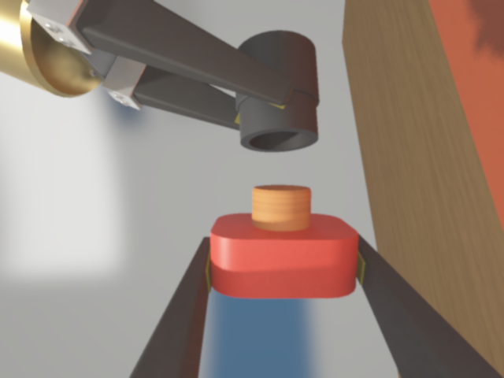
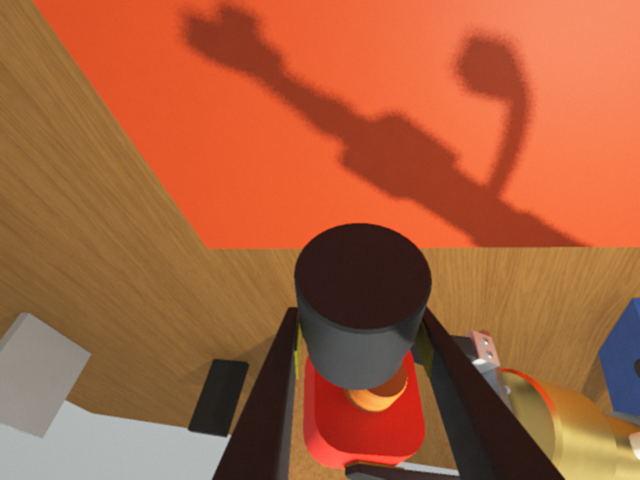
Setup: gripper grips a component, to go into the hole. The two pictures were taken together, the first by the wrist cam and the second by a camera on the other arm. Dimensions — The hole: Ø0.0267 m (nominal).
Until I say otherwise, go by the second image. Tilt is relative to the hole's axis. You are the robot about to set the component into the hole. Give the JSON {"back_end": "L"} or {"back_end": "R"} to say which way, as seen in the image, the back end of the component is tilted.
{"back_end": "L"}

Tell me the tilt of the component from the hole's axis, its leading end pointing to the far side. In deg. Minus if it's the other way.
6

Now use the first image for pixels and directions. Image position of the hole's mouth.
[279, 141]

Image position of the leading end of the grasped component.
[281, 187]

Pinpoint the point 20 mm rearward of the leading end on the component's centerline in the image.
[280, 236]

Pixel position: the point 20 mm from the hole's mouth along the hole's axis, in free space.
[281, 186]

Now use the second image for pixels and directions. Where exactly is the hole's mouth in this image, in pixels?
[355, 341]

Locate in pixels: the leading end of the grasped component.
[380, 369]

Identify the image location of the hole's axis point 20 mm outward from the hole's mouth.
[353, 364]

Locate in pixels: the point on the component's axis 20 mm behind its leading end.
[363, 389]

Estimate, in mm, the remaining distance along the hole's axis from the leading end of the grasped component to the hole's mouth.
22.4 mm

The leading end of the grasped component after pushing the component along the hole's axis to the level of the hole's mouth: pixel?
[386, 343]

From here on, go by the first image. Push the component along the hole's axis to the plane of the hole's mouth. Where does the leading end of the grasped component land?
[278, 133]
